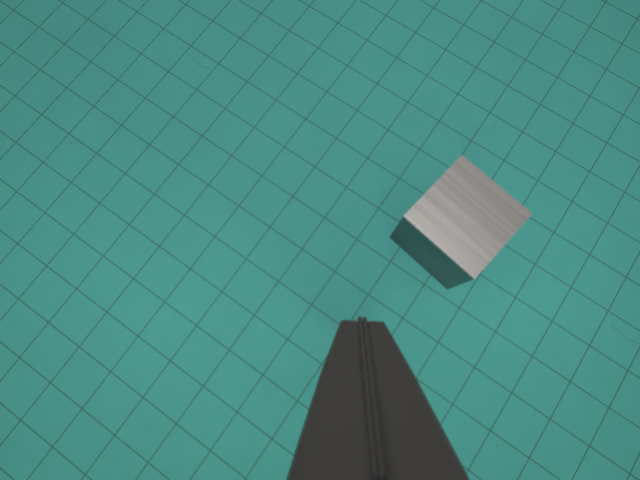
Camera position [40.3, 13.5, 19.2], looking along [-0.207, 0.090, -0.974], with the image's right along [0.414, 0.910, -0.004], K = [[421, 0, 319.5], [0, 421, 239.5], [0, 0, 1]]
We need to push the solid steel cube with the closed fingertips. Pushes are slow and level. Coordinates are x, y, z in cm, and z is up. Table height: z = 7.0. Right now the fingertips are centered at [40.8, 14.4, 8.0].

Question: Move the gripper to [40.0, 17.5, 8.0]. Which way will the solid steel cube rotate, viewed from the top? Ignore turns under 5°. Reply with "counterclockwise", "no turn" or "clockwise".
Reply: counterclockwise
